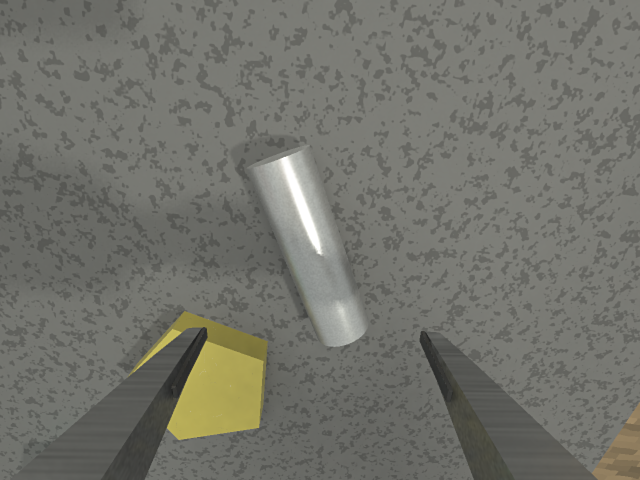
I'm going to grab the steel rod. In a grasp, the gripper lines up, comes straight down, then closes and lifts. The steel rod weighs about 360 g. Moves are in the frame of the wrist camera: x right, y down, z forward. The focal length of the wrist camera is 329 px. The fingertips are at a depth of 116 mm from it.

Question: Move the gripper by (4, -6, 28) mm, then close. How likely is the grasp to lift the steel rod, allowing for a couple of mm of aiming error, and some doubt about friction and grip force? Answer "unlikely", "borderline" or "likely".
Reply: unlikely

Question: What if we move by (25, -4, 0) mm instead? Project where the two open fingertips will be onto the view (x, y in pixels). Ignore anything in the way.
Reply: (278, 321) and (490, 325)

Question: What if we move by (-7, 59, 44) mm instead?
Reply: (224, 428) and (378, 430)
